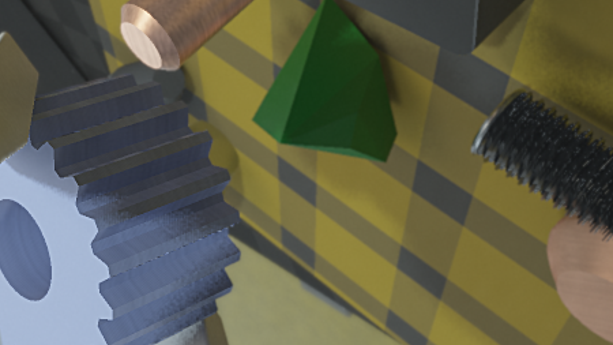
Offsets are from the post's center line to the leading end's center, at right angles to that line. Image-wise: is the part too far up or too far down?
Too far down
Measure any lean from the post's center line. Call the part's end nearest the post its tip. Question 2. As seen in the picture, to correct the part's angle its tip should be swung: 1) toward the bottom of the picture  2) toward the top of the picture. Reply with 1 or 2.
2
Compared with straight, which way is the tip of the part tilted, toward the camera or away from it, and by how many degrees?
Away from the camera, 24°
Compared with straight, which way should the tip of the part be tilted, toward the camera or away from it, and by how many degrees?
Toward the camera, 24°
